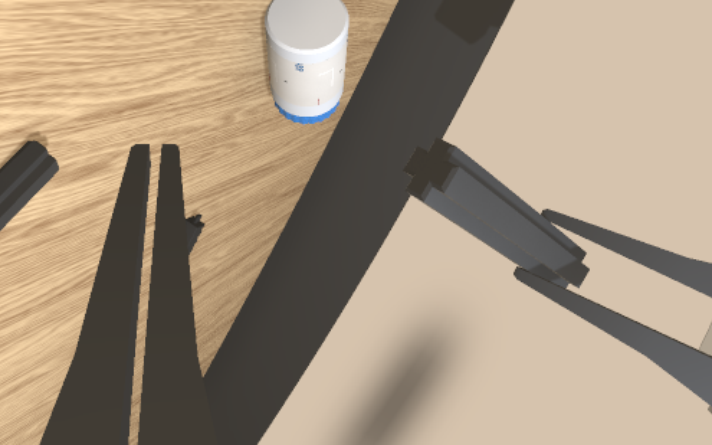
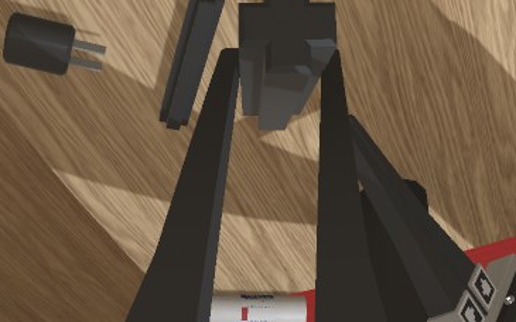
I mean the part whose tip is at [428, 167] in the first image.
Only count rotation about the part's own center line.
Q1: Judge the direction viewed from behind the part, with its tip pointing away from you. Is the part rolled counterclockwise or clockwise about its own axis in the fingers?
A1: Counterclockwise
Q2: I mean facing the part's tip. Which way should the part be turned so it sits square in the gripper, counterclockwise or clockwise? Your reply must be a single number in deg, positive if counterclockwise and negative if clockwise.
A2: 3
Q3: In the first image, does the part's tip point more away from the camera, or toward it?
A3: Toward
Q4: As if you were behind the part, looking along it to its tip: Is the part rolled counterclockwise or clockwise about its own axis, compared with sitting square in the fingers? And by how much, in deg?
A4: Counterclockwise, 3 degrees
